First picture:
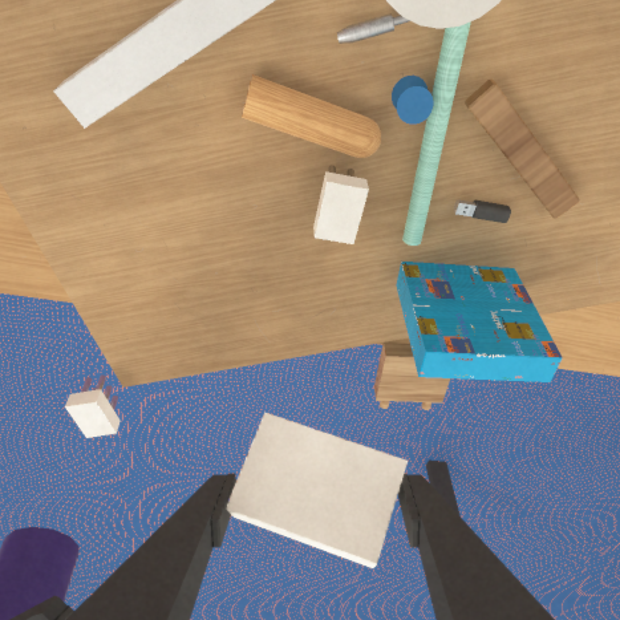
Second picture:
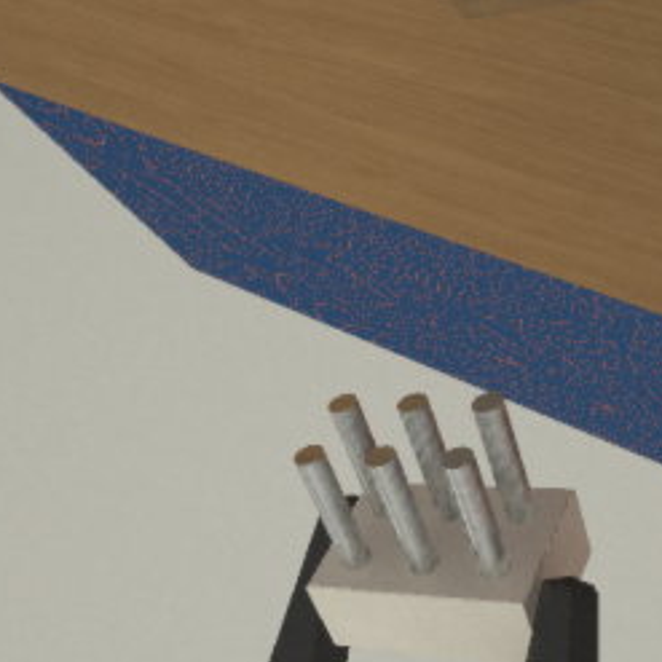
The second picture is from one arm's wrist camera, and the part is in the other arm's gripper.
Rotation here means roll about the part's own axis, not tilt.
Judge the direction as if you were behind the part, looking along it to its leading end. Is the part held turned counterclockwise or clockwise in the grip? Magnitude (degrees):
19.2° clockwise

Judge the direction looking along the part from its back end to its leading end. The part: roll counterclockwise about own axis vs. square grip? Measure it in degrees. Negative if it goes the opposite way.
-19.2

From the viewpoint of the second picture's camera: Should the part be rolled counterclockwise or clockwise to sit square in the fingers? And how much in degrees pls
19.2° clockwise
